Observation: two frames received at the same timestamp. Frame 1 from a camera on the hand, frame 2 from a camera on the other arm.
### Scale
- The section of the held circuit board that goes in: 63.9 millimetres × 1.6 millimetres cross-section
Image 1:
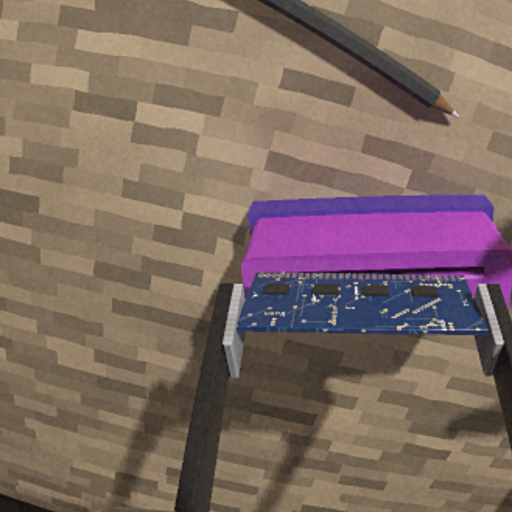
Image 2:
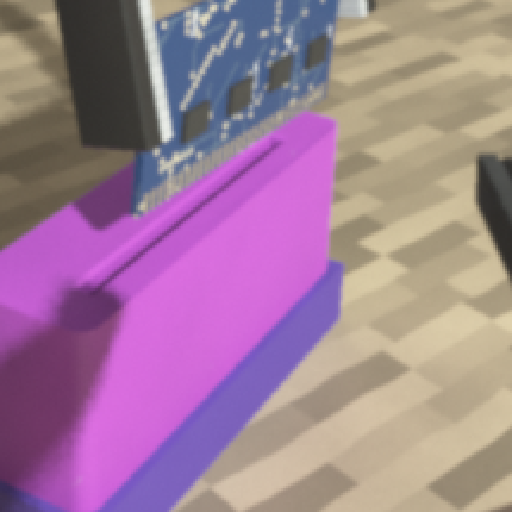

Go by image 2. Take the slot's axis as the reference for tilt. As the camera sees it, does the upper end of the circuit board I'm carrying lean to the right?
Yes

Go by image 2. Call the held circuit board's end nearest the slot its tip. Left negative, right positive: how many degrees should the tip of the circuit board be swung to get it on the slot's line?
4°

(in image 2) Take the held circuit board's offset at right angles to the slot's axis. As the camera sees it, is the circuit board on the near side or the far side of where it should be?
the far side

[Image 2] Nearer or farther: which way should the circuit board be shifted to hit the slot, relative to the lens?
Nearer

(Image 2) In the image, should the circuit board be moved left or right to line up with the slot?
Left

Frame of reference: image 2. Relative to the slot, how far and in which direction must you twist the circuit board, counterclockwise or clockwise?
Twist it 2° counterclockwise.
